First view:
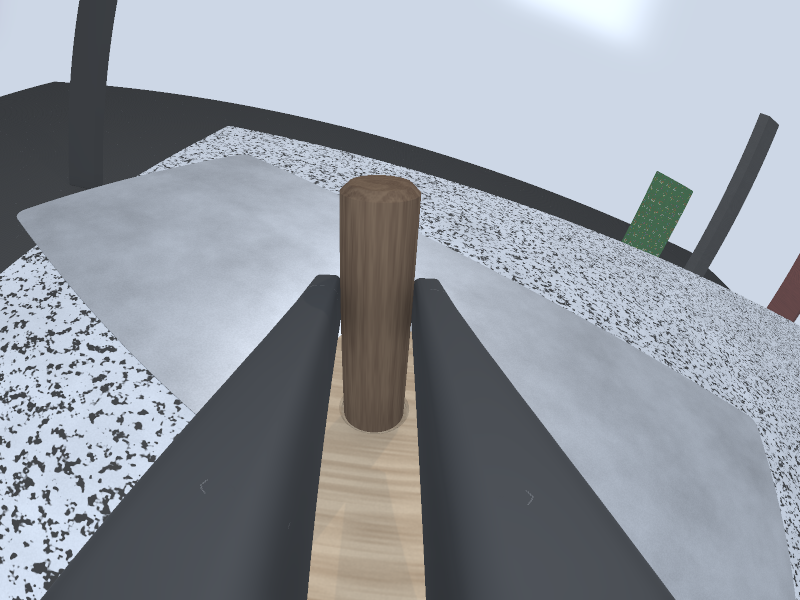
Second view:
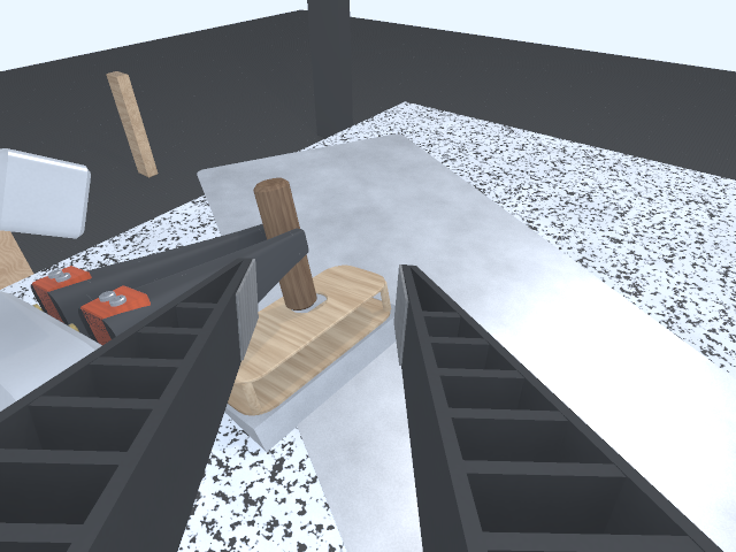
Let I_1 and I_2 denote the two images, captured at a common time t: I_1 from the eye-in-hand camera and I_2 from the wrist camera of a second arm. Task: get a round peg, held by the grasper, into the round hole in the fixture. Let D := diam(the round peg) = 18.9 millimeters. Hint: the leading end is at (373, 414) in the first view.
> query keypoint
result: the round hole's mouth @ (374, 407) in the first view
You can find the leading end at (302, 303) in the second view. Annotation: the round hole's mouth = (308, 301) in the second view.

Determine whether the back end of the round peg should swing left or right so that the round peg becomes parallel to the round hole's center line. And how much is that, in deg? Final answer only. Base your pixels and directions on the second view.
Left, 1.0°
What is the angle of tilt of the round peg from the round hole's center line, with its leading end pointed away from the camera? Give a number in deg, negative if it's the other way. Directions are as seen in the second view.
-1.6
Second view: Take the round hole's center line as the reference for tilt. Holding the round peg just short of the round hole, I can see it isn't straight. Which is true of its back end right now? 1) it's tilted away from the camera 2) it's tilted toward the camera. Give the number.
1
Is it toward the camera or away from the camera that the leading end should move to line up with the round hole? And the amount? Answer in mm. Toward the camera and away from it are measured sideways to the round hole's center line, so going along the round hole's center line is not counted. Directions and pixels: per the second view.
Away, 3 mm
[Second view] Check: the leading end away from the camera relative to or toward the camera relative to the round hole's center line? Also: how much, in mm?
Toward, 3 mm
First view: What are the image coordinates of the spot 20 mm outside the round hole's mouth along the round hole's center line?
(375, 361)
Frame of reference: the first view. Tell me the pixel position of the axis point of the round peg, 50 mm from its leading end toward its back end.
(377, 275)
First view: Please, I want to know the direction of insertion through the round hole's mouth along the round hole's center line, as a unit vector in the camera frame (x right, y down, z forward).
[-0.07, 0.84, 0.53]
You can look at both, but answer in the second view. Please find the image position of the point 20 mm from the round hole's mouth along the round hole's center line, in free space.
(300, 272)
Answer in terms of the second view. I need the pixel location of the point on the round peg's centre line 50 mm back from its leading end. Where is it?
(281, 225)
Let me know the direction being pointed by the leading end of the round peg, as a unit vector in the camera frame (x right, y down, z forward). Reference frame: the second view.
[0.16, 0.87, 0.46]
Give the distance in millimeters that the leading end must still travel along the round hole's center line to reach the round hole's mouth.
2 mm
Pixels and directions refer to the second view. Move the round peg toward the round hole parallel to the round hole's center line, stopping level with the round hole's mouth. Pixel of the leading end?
(302, 306)
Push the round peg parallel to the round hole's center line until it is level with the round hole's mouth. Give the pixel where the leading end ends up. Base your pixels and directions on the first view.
(373, 417)
